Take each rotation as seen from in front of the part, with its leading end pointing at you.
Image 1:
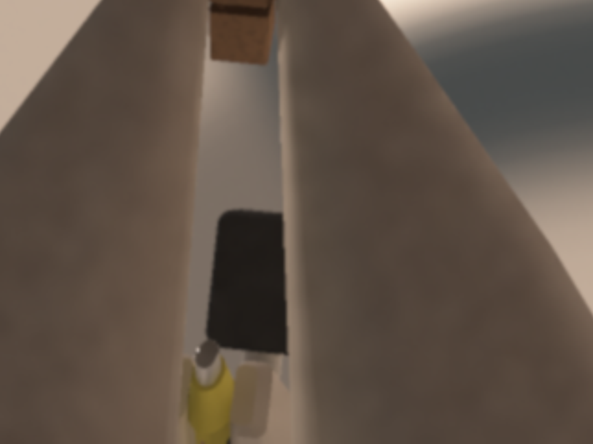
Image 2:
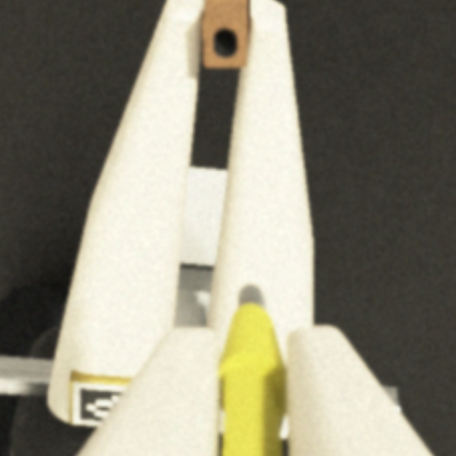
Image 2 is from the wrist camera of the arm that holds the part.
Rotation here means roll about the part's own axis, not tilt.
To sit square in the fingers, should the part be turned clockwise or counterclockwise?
counterclockwise

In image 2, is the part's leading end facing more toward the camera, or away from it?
away

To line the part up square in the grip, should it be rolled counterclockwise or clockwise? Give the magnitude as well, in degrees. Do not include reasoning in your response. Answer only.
counterclockwise, 22 degrees

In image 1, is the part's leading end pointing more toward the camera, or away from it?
toward
